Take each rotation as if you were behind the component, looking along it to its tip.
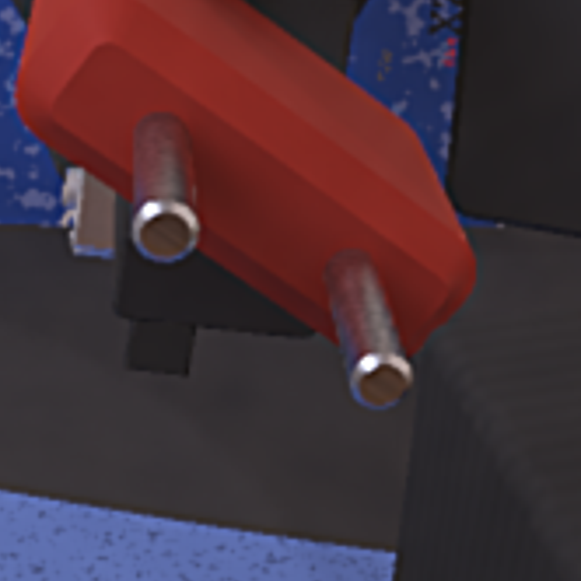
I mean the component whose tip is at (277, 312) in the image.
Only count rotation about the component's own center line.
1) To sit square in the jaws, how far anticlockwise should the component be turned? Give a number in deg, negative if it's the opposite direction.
-29.7
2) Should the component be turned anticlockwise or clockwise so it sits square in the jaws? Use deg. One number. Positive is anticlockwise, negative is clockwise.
-29.7
